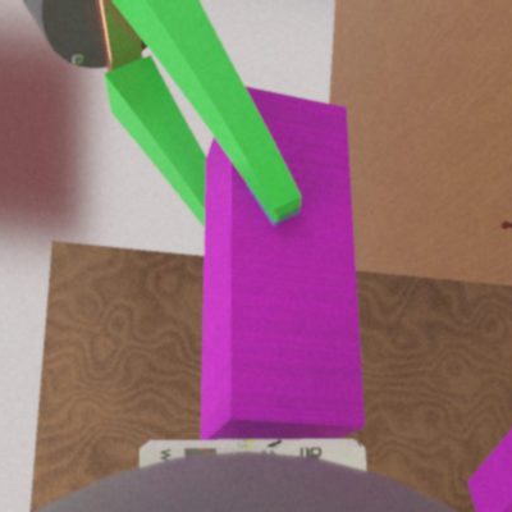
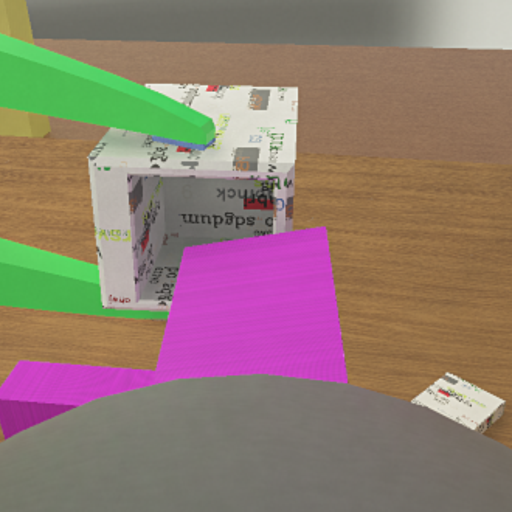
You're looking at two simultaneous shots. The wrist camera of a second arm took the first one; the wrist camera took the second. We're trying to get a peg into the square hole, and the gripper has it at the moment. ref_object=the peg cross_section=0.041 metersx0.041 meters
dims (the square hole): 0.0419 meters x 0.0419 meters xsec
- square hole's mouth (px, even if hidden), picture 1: (243, 456)
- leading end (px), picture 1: (276, 436)
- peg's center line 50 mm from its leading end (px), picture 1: (274, 292)
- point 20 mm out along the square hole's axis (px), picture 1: (241, 387)
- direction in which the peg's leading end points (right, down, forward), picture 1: [0.00, 0.96, -0.27]
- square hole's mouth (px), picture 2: (203, 244)
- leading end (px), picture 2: (266, 297)
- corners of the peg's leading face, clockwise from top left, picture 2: (184, 247), (325, 226), (342, 344), (213, 361)
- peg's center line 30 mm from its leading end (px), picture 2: (265, 355)
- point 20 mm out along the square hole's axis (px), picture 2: (194, 275)
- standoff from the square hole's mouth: 9 mm
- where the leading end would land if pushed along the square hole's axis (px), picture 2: (267, 283)
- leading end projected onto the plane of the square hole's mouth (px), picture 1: (277, 463)

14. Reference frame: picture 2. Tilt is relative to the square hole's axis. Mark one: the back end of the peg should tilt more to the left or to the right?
left

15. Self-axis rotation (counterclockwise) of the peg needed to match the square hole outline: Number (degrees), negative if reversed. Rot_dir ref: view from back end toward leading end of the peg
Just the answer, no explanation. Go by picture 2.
-10.9

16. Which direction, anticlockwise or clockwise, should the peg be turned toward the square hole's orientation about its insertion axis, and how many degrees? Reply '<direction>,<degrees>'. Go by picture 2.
clockwise,10.9

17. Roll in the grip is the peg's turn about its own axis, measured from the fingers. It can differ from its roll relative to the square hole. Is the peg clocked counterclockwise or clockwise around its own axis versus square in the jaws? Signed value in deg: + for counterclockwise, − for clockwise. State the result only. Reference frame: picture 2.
10.9

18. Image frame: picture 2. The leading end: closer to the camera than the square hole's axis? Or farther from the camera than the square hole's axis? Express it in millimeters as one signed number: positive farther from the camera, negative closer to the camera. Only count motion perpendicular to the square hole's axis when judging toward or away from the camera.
9

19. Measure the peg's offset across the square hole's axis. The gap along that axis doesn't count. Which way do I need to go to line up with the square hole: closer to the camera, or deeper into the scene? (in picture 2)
Closer to the camera.

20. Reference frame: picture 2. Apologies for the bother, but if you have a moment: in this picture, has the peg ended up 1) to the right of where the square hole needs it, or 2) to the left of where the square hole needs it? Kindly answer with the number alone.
1
